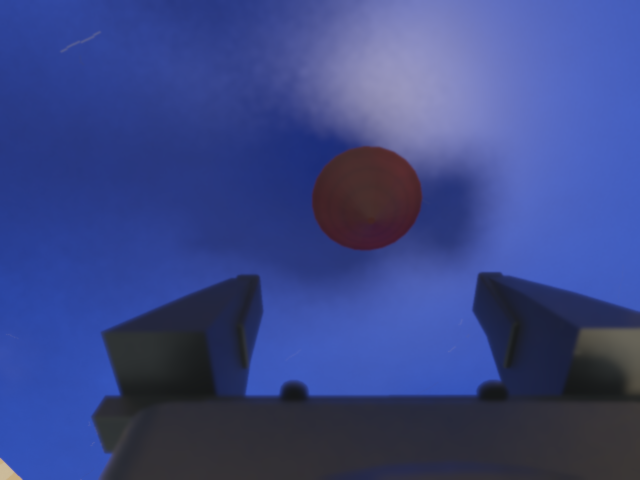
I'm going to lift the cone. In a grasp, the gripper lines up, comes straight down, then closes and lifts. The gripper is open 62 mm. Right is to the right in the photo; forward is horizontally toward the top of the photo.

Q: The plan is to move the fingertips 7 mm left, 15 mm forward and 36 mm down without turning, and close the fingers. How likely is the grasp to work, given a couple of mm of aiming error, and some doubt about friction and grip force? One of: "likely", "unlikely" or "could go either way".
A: unlikely

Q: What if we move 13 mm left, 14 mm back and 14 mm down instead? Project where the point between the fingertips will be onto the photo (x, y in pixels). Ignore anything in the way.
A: (324, 305)

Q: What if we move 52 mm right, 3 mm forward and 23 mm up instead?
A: (599, 337)

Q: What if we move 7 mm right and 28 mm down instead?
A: (381, 251)

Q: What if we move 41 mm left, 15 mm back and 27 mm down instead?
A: (249, 287)

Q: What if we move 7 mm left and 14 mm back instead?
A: (343, 332)

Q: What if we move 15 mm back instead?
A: (364, 335)
